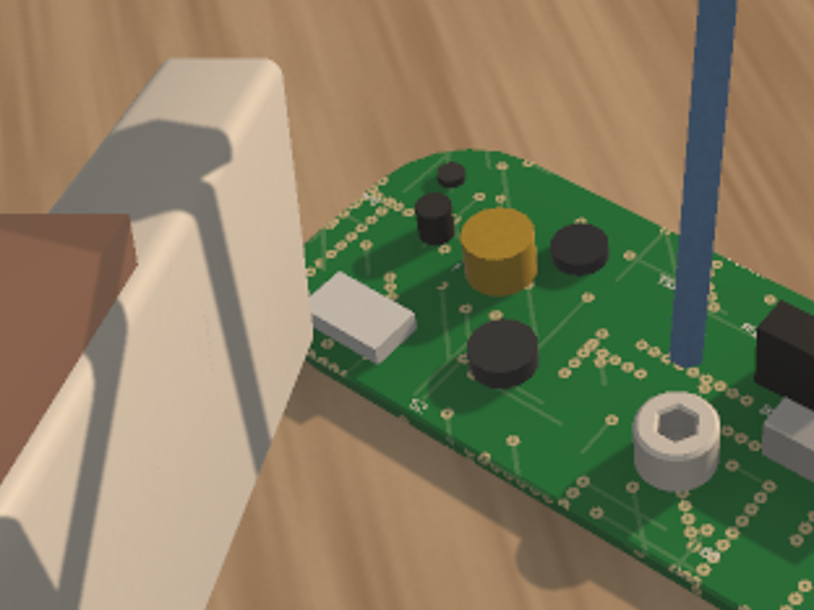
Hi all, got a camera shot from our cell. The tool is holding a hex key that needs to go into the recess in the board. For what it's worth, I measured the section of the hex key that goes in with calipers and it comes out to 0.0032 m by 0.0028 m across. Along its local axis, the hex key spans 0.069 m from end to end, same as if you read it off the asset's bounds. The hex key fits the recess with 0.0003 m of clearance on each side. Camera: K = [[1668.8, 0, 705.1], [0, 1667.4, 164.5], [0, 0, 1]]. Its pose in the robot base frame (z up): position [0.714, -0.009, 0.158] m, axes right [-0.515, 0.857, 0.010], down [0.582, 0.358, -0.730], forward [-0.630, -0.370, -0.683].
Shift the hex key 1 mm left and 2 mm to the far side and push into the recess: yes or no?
No. Tilt the hex key's top 4° left and 9° to the near side, pivoting on its bottom. Then make that move, and guide it straight in.
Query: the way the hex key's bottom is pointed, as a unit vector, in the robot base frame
[0.18, 0.03, -0.98]
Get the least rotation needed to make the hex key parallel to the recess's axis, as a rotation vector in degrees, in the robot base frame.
[-2, 10, 0]
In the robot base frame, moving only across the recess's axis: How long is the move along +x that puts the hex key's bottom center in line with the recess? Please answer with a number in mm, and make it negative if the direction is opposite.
-2
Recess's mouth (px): [676, 423]
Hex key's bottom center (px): [685, 357]
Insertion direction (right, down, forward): [-0.01, 0.73, 0.68]
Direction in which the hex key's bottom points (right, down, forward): [-0.08, 0.83, 0.55]
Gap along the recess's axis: 12 mm
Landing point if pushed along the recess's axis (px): [685, 444]
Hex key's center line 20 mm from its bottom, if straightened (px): [686, 183]
